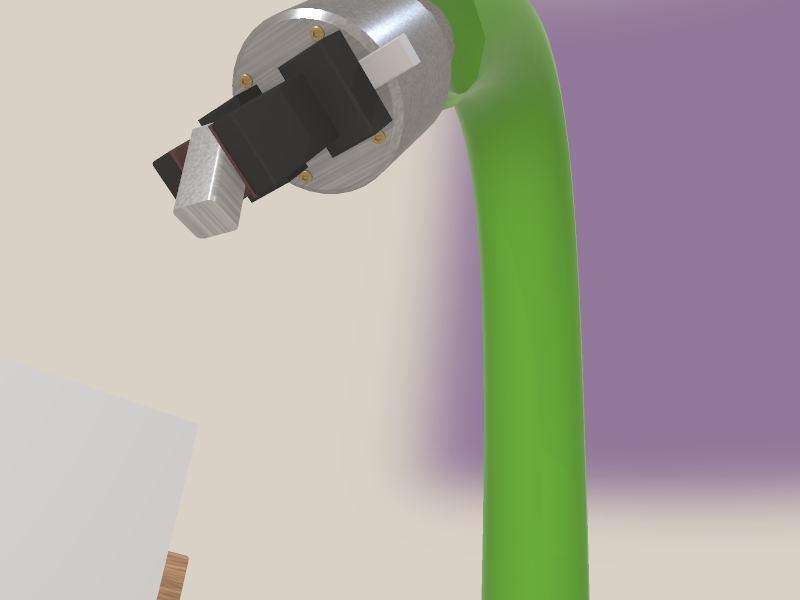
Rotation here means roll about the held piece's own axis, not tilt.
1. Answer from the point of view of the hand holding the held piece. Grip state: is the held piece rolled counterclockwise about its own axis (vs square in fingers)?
Yes

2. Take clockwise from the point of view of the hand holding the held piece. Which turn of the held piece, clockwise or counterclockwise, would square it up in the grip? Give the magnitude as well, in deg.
Clockwise, 14°

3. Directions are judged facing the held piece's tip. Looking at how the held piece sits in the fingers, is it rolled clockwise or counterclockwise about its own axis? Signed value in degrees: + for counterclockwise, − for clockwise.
-14

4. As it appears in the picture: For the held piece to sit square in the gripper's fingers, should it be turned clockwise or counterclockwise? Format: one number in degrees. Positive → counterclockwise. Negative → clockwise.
14
